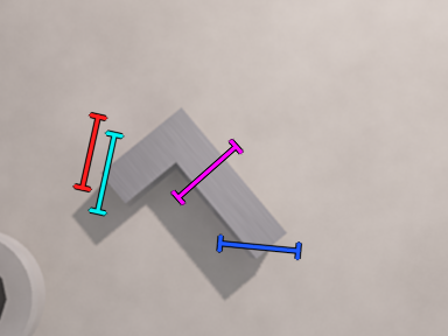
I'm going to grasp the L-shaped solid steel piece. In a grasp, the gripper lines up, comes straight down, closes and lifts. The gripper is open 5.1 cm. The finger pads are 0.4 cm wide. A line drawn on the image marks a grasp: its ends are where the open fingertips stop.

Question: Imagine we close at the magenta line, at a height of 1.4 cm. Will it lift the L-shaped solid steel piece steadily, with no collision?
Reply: Yes
